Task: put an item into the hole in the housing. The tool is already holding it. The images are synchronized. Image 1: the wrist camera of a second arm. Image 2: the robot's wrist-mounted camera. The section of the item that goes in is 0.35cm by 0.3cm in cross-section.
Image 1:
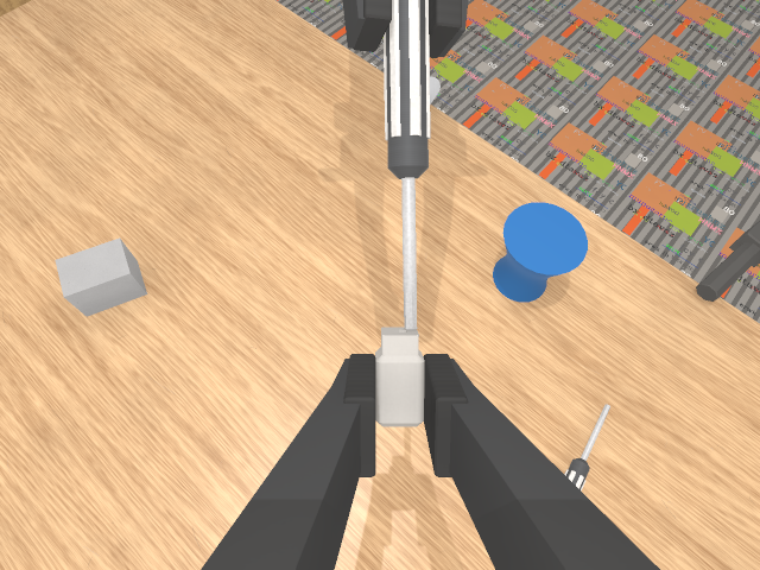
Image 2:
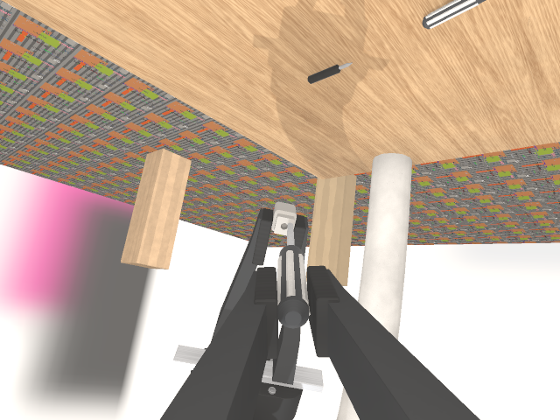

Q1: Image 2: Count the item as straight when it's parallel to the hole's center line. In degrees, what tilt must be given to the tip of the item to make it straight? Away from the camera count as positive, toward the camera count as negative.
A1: -2°
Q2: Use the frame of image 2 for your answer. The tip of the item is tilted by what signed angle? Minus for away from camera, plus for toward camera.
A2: -2°
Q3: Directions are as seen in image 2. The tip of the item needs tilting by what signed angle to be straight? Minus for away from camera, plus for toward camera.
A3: +2°
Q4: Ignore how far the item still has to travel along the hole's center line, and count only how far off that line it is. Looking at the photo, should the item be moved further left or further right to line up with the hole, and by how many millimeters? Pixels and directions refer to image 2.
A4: Further left, 3.3 mm
